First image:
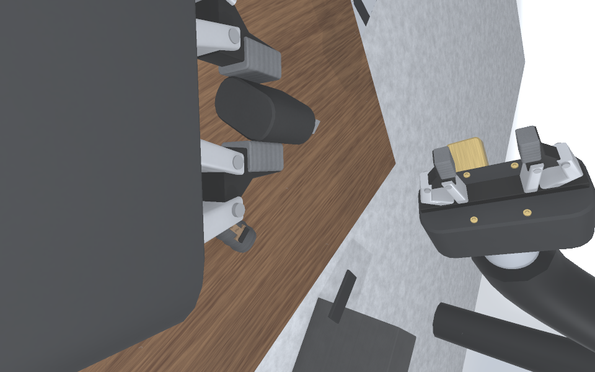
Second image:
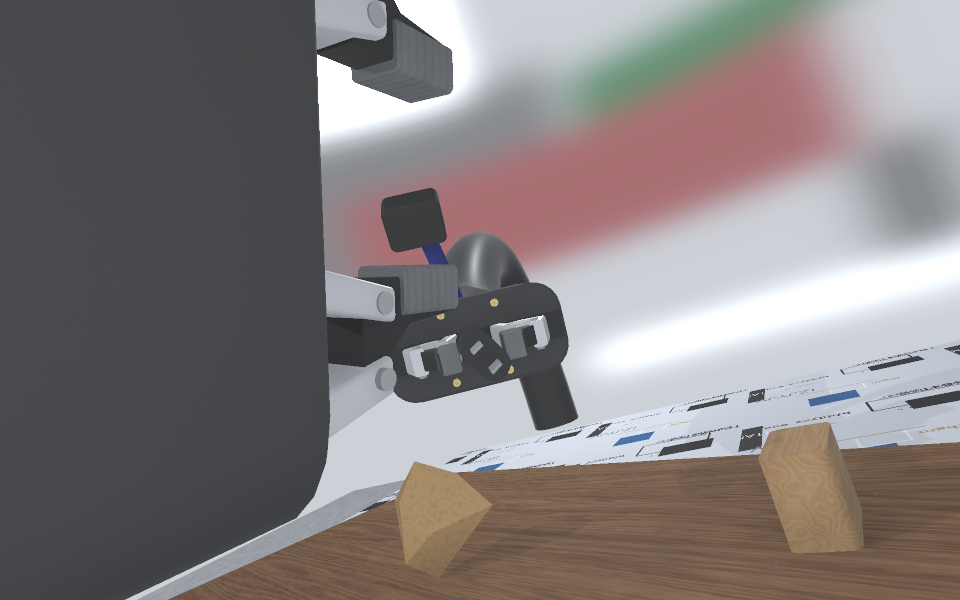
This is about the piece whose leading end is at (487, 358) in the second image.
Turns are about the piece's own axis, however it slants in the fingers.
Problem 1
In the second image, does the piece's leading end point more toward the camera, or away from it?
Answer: Toward
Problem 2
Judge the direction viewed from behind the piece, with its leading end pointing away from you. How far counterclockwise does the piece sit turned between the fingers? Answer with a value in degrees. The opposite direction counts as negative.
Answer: -32
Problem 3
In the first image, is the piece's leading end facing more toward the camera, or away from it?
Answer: Away
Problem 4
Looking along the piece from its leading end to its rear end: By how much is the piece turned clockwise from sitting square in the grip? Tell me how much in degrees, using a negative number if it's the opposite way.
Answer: -32
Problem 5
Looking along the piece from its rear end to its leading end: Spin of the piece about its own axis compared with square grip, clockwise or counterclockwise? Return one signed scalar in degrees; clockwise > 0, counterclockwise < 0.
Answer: +32
